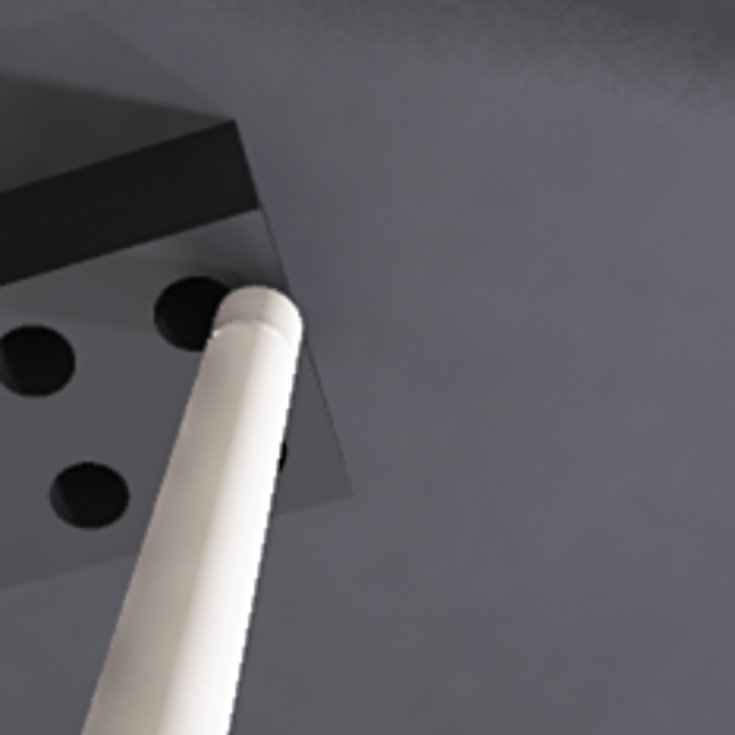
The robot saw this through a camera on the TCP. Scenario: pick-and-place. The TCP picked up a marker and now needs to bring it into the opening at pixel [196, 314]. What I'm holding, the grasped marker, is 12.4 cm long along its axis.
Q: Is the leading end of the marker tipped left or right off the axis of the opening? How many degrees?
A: right, 14°

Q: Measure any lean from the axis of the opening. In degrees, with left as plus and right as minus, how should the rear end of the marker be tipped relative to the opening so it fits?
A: -14°
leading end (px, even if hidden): [259, 320]
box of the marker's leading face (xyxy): [224, 289, 294, 351]
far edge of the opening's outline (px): [203, 351]
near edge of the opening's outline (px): [189, 276]
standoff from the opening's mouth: 2.7 mm
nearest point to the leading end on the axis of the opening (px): [197, 323]
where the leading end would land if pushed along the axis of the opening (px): [257, 311]
